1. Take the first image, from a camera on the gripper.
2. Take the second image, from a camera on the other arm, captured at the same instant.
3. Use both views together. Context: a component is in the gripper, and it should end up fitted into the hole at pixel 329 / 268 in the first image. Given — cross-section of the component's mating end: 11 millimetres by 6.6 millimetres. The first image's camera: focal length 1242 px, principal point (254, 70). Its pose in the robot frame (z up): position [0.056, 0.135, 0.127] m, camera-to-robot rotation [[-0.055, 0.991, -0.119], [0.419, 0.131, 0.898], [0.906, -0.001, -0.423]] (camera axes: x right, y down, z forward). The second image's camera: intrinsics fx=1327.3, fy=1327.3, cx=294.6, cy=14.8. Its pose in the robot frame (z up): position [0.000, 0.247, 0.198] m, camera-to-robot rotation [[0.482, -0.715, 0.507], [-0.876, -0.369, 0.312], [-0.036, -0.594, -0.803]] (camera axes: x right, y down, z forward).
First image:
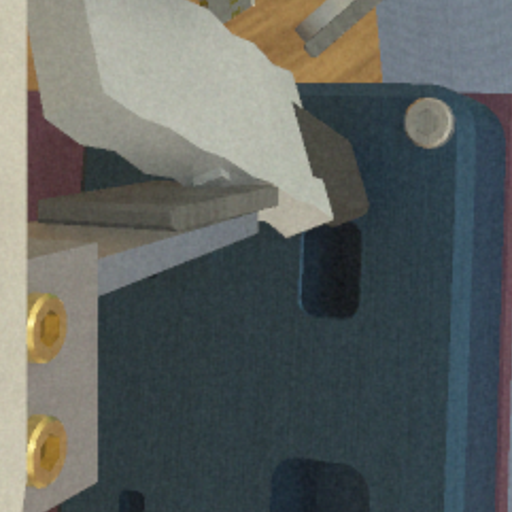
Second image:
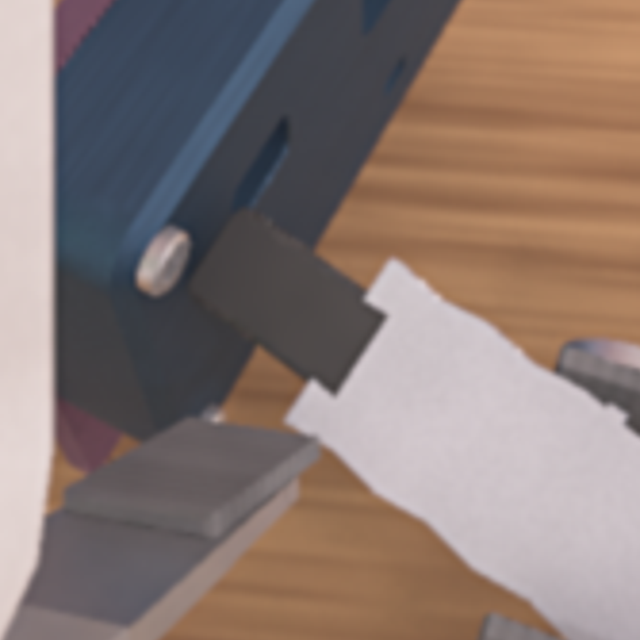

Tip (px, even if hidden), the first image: (338, 183)
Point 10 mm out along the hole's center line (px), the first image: (300, 269)
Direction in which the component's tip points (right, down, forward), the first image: [0.41, 0.29, 0.86]
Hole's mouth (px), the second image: (262, 170)
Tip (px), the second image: (221, 250)
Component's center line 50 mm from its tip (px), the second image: (629, 548)
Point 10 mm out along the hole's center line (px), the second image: (340, 206)
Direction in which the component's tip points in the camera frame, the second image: [-0.78, -0.49, 0.38]
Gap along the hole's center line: 1.4 mm
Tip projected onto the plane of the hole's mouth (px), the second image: (210, 245)
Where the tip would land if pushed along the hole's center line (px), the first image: (342, 183)
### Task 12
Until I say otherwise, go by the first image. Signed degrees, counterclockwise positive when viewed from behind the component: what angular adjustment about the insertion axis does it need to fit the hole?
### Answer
-23
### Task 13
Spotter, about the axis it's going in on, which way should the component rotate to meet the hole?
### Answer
Clockwise
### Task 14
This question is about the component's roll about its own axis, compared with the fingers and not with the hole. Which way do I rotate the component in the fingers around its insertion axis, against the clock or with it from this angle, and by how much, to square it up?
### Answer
With the clock, 23°
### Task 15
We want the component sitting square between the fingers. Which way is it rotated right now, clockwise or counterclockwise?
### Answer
Right now it's rotated counterclockwise, by 23°.
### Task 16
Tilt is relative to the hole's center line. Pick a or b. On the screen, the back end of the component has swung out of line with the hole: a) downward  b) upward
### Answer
b
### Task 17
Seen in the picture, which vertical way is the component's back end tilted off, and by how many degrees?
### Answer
Up, 10°
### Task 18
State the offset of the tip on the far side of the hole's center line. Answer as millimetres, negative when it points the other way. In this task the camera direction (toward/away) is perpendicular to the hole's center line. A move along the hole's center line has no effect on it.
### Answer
-1.3
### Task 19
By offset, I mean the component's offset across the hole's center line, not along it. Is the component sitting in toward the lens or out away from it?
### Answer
in
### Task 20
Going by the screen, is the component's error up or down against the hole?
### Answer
The error is up on the screen.
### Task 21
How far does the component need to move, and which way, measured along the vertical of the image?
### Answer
11.3 mm toward the bottom
